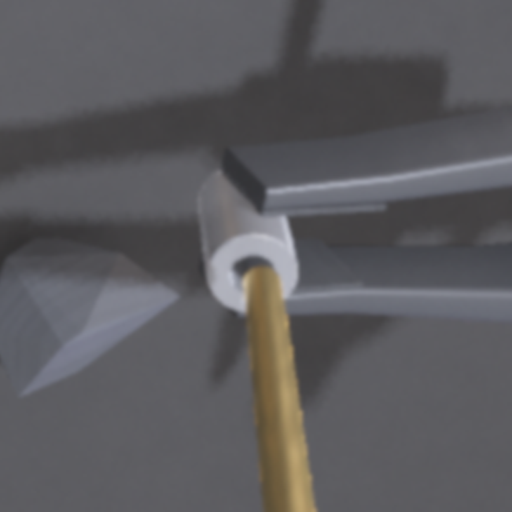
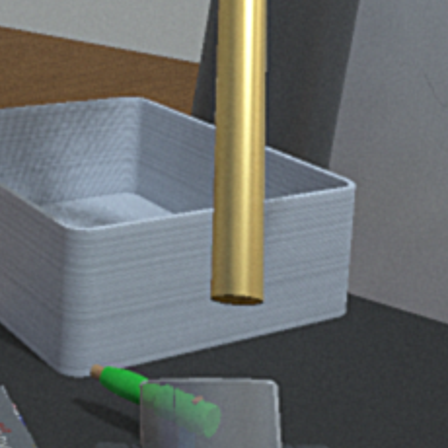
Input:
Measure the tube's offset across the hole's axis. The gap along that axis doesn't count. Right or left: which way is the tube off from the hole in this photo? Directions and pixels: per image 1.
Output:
It's off to the right.
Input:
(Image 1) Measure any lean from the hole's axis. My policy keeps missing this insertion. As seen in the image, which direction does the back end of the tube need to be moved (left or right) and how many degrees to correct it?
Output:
Right, 2 degrees
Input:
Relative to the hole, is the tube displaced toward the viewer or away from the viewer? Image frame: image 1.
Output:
Toward the viewer
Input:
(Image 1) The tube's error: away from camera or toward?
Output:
Toward the camera.
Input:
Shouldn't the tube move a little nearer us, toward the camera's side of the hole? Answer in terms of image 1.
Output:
No
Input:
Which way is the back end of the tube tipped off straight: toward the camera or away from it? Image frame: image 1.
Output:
The back end is tipped toward the camera.
